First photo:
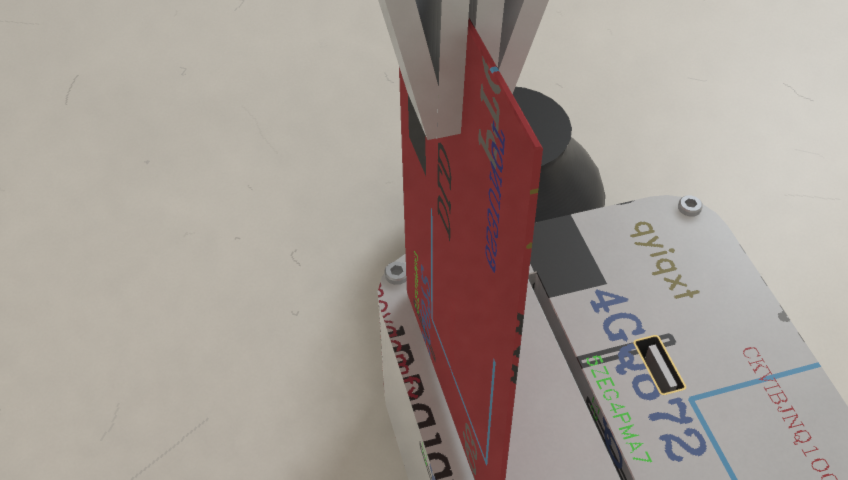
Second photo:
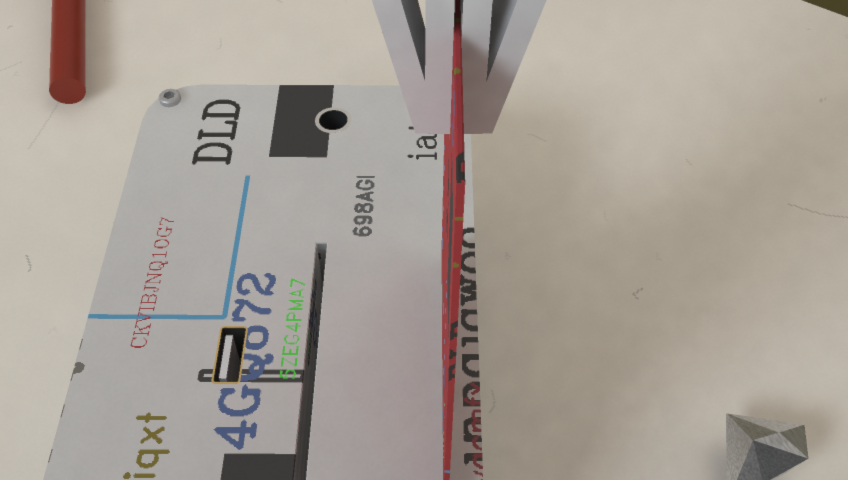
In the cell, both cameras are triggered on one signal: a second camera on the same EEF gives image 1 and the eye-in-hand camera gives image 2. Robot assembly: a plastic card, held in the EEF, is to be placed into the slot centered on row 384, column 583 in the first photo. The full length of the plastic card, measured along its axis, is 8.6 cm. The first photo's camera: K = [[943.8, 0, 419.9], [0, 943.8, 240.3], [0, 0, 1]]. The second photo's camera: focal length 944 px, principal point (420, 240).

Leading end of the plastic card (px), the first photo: (448, 401)
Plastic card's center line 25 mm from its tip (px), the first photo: (450, 318)
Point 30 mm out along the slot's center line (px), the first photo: (606, 287)
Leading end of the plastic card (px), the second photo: (444, 365)
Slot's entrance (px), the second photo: (311, 354)
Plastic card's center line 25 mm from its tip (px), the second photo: (447, 293)
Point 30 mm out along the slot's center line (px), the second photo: (295, 260)
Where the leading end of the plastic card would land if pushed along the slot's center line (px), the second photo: (444, 368)
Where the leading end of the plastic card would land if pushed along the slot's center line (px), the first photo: (448, 404)
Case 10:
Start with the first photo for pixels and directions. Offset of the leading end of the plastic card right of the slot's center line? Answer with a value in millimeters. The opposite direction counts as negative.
-24
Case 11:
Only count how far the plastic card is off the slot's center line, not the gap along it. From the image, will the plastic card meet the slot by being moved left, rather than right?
No
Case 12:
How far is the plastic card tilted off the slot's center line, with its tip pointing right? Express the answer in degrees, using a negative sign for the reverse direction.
1
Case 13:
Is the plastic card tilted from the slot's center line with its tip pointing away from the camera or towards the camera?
Towards
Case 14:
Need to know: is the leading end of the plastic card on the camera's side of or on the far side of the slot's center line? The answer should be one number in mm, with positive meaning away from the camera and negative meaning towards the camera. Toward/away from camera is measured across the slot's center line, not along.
-9
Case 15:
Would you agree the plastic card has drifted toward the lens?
Yes
